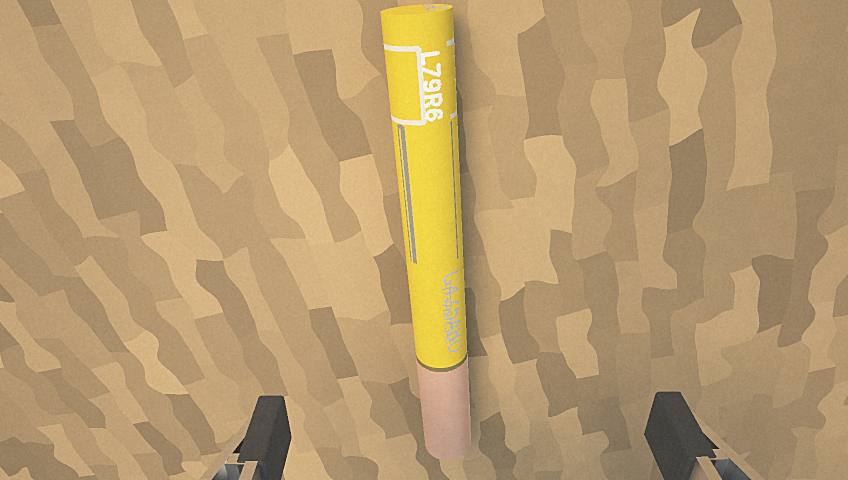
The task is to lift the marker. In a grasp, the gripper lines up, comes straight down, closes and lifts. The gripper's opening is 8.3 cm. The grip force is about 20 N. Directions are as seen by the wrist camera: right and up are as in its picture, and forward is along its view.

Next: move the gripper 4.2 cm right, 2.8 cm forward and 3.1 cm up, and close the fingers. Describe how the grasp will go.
A finger hits the marker on the way in.
